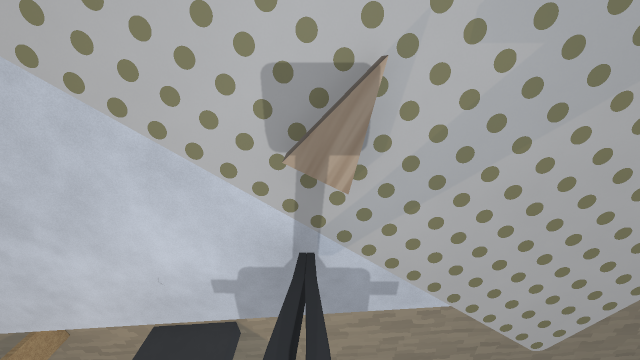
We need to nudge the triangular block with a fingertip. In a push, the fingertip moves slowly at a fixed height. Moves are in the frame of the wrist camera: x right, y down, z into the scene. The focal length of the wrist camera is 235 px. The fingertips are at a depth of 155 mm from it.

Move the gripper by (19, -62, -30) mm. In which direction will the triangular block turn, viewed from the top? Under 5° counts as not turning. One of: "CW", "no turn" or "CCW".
CCW

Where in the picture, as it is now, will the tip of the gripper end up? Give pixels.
(340, 168)

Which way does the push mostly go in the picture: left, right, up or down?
up

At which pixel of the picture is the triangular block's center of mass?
(336, 140)

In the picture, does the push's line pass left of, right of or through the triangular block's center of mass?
Right of it

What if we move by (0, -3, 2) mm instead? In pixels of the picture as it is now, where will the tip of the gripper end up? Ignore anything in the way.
(307, 258)

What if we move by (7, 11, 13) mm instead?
(318, 273)
